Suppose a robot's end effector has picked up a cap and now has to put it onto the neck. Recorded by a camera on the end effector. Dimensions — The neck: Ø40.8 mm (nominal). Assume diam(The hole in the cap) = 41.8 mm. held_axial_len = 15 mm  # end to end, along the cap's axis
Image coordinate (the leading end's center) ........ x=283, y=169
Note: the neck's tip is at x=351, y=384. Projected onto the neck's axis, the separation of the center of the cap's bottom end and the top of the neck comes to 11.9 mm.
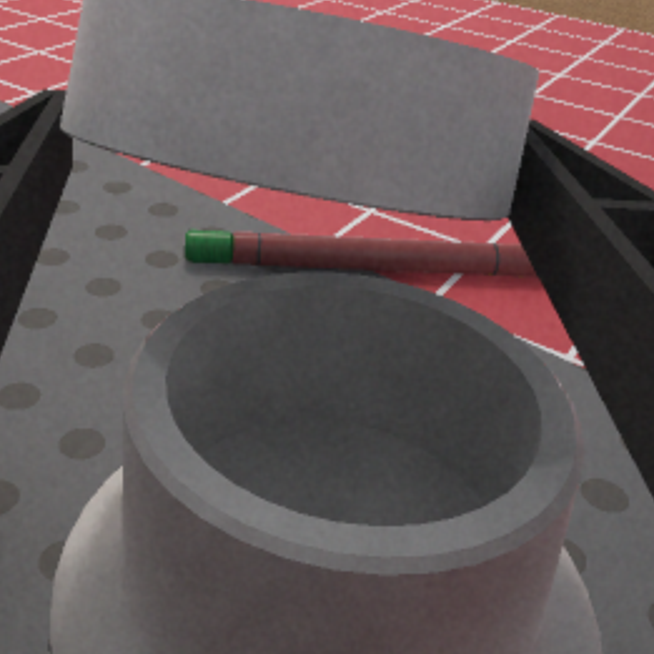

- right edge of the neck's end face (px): x=571, y=411
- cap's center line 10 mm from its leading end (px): x=301, y=74
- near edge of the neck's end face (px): x=346, y=553
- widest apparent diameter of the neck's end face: 446 px
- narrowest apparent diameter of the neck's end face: 275 px
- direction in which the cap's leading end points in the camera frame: [-0.19, 0.98, 0.07]
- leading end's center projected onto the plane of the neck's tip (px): x=274, y=268
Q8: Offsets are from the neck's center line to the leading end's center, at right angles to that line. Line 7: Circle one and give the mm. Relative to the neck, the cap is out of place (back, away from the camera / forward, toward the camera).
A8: Back, away from the camera, 19 mm
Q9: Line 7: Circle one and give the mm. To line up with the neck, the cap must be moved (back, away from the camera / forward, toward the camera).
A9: Forward, toward the camera, 19 mm
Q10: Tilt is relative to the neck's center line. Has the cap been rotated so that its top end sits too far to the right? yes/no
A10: yes
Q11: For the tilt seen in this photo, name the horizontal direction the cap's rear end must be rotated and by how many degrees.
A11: Left, 5°
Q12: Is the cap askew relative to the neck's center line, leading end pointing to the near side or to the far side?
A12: near side
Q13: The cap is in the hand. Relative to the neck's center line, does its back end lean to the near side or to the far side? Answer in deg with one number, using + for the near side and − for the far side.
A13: -20
